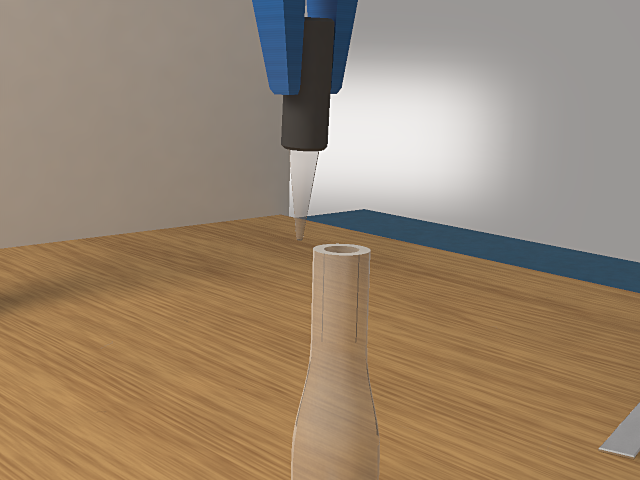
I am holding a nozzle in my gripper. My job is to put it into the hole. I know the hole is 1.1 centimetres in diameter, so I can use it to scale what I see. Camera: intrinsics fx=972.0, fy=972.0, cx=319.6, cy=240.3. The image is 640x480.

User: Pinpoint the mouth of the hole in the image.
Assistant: (341, 249)

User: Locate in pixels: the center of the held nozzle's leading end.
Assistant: (299, 239)

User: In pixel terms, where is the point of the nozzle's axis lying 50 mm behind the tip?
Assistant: (307, 82)

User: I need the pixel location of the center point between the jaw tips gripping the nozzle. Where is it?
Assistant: (306, 94)

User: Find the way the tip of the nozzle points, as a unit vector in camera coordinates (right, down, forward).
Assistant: [-0.05, 0.97, 0.22]

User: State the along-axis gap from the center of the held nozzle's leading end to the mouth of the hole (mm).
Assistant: 0 mm

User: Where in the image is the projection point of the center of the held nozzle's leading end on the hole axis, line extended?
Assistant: (341, 248)

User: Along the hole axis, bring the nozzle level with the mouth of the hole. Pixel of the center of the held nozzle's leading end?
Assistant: (299, 240)

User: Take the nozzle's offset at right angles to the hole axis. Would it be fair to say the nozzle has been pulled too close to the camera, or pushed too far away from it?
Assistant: pushed

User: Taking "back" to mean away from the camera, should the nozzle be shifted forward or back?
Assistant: forward

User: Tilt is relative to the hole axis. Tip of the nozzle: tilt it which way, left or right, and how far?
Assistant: 2° to the right

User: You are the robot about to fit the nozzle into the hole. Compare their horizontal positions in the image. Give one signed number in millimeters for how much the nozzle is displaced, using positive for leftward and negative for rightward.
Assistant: +13 mm
